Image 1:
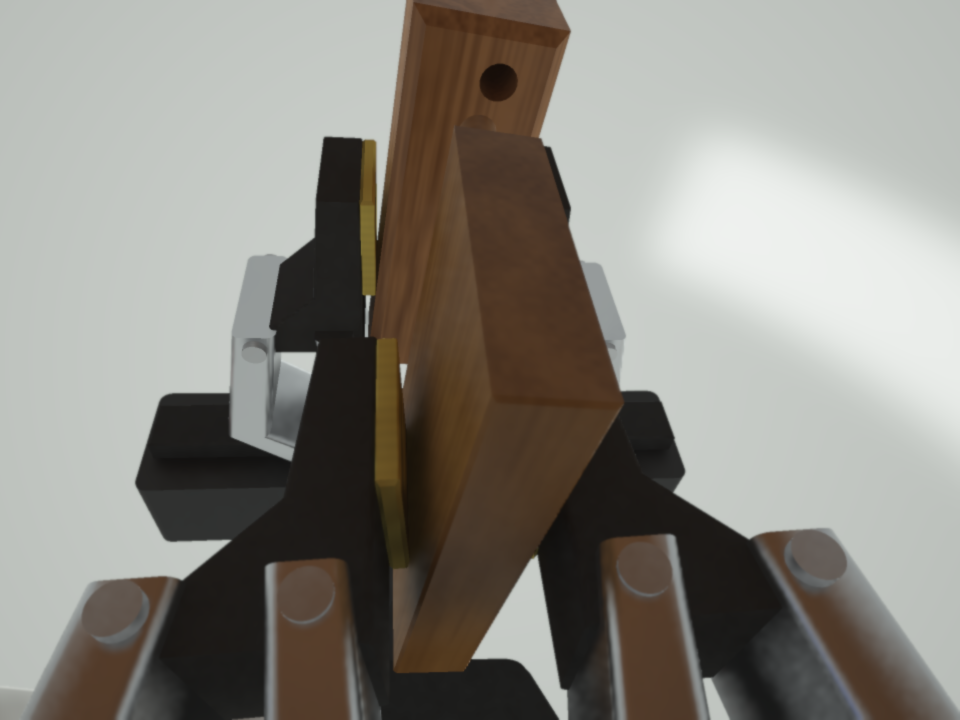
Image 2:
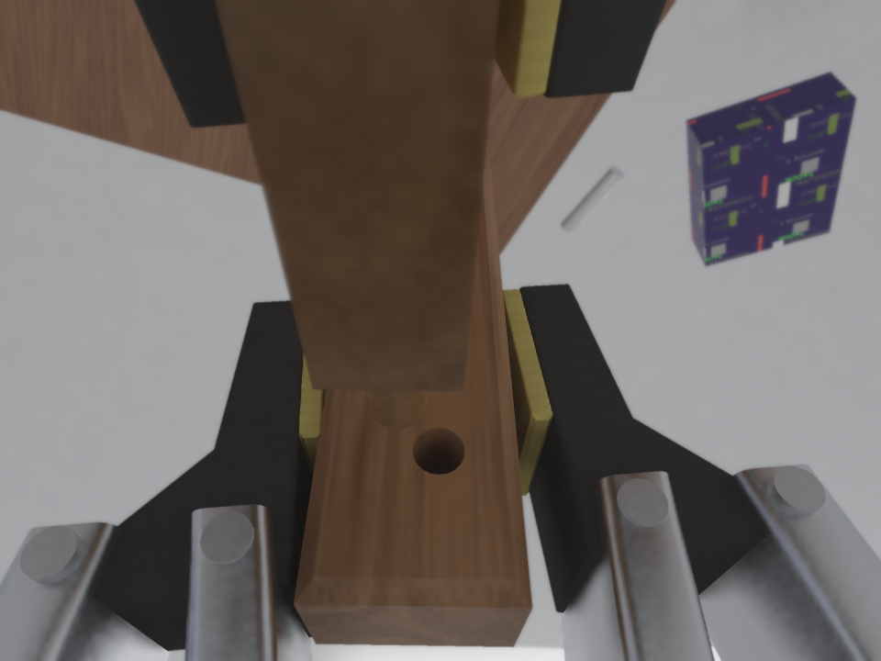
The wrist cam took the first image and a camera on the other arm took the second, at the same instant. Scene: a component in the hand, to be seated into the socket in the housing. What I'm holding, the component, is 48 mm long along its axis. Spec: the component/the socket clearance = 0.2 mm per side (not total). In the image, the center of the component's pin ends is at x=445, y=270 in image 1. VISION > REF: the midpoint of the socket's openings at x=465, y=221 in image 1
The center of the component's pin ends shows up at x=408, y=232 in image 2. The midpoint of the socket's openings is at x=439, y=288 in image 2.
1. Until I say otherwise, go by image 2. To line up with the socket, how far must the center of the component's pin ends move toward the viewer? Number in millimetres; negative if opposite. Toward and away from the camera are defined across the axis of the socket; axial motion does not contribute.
-2
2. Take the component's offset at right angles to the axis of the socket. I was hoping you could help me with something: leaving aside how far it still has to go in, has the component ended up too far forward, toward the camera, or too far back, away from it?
forward
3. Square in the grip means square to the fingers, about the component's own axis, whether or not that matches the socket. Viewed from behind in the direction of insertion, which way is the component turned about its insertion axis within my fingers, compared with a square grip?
Clockwise
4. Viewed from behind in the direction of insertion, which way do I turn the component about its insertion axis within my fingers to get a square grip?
Anticlockwise
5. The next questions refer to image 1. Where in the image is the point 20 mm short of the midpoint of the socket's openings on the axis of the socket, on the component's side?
x=477, y=307
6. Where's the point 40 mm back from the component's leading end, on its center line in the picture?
x=467, y=509
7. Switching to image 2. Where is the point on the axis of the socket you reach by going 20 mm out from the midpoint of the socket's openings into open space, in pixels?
x=443, y=146
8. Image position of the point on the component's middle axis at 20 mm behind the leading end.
x=403, y=47
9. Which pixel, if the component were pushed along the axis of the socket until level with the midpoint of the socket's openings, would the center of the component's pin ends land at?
x=409, y=298
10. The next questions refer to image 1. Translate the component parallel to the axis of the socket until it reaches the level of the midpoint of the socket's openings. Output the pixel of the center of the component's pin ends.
x=441, y=227
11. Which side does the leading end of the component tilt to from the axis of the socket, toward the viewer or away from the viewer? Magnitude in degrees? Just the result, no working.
0°
